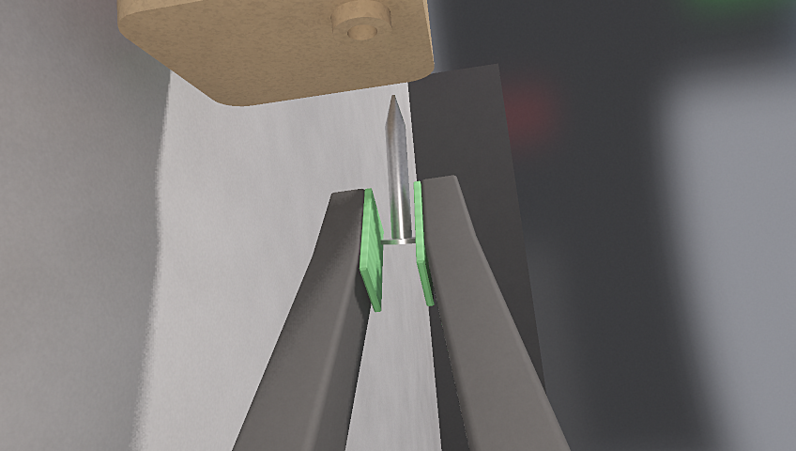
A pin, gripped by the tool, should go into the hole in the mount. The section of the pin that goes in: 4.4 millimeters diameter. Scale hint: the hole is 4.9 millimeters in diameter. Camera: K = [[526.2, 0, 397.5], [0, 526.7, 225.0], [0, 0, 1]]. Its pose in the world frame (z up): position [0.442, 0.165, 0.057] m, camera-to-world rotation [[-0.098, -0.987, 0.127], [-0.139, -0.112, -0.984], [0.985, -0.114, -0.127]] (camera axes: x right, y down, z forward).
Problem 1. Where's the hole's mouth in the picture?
(362, 32)
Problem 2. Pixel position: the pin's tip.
(393, 95)
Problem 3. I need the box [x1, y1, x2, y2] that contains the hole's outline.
[347, 24, 377, 39]
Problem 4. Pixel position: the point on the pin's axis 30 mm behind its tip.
(402, 237)
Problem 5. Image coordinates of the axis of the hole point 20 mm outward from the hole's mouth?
(373, 152)
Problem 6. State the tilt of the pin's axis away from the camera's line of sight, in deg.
77°
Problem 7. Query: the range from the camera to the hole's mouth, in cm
9.1 cm
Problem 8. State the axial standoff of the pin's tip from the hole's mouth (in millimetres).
1.1 mm
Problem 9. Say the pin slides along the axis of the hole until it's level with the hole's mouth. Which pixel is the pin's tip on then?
(392, 89)
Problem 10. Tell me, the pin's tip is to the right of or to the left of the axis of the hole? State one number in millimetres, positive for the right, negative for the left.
4.5
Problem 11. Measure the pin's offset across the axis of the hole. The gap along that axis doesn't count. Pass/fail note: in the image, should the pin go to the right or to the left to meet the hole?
To the left
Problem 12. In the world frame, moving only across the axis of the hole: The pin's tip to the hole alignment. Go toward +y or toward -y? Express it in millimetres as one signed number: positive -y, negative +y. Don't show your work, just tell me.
-25.8
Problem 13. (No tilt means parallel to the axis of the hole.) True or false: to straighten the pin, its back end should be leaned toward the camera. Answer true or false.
true
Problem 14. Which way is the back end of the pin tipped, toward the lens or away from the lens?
Away from the lens
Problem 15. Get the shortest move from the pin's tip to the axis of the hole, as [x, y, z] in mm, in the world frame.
[0.0, 25.8, -1.1]
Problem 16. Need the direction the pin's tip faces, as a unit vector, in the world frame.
[0.99, 0.14, 0.06]
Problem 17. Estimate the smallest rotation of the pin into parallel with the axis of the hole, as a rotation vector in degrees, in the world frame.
[0, 3, -8]
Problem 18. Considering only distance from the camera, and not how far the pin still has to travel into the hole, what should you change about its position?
Move it closer to the camera
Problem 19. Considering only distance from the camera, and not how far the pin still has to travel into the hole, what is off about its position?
It is too far from the camera
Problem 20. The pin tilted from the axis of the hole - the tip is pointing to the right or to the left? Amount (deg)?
right, 2°
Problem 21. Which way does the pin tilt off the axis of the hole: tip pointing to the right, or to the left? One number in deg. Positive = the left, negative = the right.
-2
